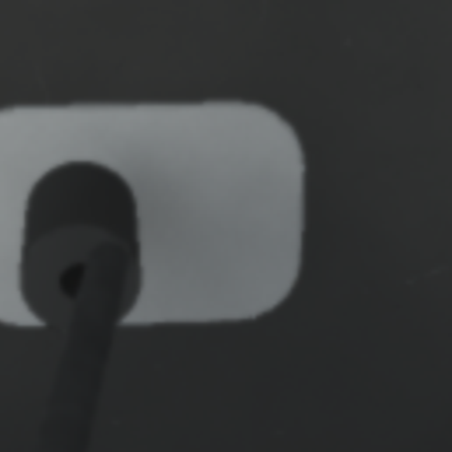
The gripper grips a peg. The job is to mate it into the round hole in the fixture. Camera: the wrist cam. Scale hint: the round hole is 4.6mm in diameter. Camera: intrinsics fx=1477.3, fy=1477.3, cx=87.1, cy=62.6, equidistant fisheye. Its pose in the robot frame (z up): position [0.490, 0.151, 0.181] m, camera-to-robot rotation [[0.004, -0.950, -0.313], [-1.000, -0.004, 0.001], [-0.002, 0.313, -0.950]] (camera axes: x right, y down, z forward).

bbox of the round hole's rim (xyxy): [60, 264, 100, 299]
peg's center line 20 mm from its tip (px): (84, 357)
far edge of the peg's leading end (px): (109, 279)
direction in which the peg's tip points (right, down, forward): [0.12, -0.30, 0.94]
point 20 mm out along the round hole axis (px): (78, 369)
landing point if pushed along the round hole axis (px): (107, 191)
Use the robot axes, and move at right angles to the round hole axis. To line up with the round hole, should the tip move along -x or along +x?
-x
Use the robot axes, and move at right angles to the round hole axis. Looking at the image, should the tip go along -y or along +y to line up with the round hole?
+y
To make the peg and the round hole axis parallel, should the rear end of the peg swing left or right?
right
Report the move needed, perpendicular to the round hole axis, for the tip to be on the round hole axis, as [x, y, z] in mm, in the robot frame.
[-11.3, 3.0, 0.0]
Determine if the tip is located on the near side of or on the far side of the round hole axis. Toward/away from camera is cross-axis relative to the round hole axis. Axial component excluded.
near side
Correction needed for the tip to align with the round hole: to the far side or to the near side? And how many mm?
far side, 11.3 mm
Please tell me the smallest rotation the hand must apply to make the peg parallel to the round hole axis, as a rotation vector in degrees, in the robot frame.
[7, 0, 0]
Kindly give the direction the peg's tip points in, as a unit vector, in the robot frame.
[-0.01, -0.12, -0.99]
